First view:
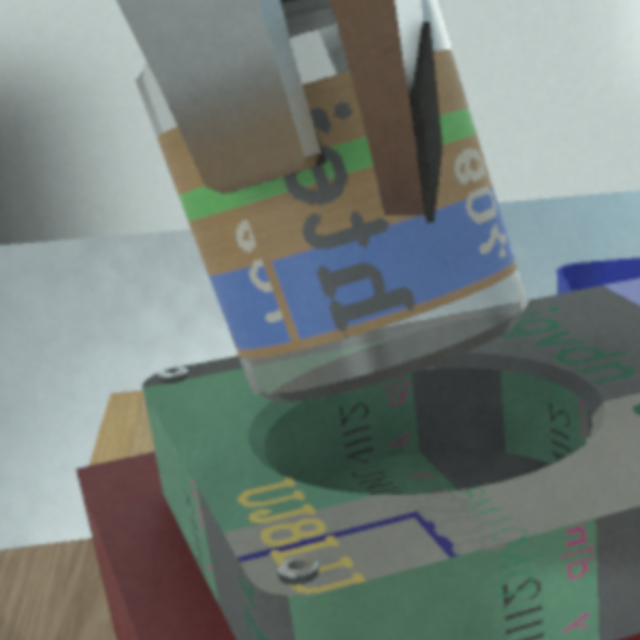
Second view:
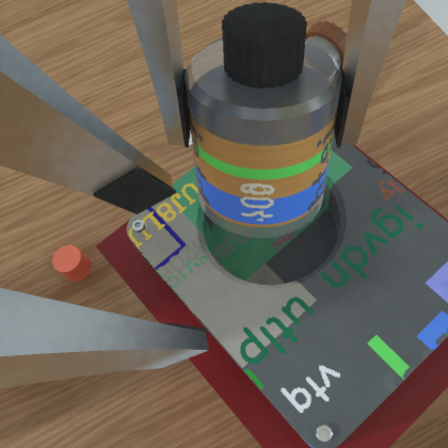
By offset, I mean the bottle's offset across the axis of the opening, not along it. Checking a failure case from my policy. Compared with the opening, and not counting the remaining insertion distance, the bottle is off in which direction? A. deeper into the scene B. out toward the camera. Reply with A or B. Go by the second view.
A
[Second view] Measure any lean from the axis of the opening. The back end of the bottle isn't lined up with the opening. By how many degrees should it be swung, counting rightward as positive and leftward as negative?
-7°
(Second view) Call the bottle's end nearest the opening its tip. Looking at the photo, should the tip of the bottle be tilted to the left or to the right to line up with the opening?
To the right.
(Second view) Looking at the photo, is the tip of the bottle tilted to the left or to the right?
To the left.
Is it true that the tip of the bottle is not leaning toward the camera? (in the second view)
No
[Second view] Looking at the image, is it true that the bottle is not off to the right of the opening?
Yes
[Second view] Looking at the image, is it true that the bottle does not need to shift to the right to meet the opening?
No
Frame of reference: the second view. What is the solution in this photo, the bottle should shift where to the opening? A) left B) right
B
